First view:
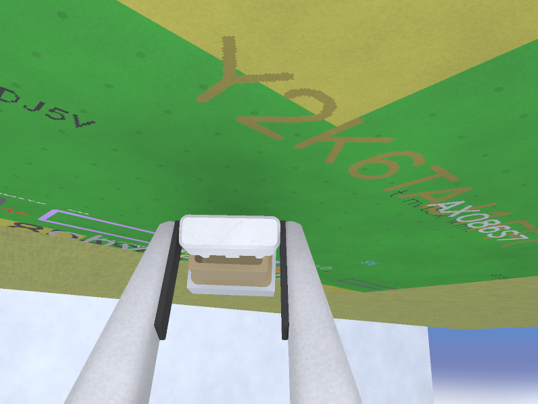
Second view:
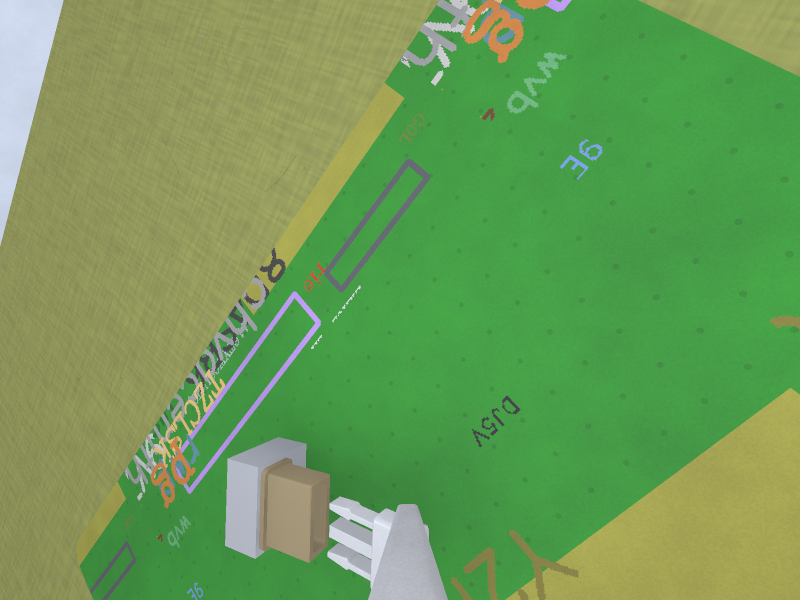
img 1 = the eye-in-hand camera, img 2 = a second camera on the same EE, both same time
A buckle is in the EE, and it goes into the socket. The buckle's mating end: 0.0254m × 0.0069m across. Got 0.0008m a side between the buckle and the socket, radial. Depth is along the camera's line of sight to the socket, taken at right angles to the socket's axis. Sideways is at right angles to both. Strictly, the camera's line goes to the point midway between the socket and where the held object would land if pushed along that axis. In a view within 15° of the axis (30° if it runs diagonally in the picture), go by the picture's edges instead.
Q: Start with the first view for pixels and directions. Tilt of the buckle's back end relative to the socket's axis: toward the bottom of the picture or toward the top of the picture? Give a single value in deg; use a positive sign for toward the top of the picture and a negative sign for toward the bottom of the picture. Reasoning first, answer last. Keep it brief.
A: Tip at [232, 249]
30 mm back along its center line: [231, 237]
If it were straight, that would be at [228, 227]
The difference has a component of 10.5 px toward the bottom of the picture
At about 3.04 px/mm, that's 10.5 / 3.04 = 3.5 mm
Its back end leans asin(3.5 / 30) = 7° that way, so its tip points toward the top of the picture
Final answer: -7

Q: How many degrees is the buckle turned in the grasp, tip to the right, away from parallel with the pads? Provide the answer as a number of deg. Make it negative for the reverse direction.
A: -4

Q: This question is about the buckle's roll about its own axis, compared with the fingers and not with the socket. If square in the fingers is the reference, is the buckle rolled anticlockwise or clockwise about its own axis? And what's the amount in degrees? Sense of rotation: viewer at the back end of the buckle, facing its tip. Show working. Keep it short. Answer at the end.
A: Across its tip, its midline runs from [202, 248] to [262, 249]
Square in the fingers, that would run from [202, 248] to [262, 249]
So it's rolled about 0°
Final answer: 0°

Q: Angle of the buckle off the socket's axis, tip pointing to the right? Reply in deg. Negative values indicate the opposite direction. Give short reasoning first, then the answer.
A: Tip at [232, 249]
30 mm back along its center line: [231, 237]
If it were straight, that would be at [228, 227]
The difference has a component of 3.2 px to the right
At about 3.15 px/mm, that's 3.2 / 3.15 = 1.0 mm
Its back end leans asin(1.0 / 30) = 2° that way, so its tip points to the left
Final answer: -2

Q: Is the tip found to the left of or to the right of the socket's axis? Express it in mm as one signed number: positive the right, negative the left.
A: +2.0

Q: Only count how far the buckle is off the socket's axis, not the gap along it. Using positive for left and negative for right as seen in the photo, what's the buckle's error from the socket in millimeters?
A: -2.0 mm

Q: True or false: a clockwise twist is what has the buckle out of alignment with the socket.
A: False

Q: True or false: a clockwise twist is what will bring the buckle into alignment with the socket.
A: True
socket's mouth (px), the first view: [228, 253]
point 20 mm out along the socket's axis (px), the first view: [225, 240]
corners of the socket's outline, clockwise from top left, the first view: [196, 241], [263, 244], [262, 265], [194, 262]
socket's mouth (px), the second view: [320, 517]
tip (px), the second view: [334, 526]
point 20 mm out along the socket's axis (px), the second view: [359, 530]
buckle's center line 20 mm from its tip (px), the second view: [372, 545]
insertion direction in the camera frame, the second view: [-0.90, -0.02, 0.44]
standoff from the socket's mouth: 7.3 mm
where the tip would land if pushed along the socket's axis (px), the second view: [320, 521]
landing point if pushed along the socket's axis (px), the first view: [233, 253]

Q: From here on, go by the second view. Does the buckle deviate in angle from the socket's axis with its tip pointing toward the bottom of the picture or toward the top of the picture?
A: up

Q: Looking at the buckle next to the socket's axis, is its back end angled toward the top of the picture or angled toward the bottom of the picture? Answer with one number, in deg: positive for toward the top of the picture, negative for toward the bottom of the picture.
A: -6

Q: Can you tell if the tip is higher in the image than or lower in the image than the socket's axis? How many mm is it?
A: lower, 1.5 mm

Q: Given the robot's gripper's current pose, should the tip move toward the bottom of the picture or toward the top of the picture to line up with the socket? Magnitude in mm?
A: up, 1.5 mm

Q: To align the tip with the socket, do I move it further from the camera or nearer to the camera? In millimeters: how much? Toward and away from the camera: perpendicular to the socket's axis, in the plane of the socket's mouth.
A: nearer, 1.2 mm

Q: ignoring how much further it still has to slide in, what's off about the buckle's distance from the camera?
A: it's too far

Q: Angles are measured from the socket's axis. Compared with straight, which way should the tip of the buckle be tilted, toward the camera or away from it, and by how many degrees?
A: Toward the camera, 4°
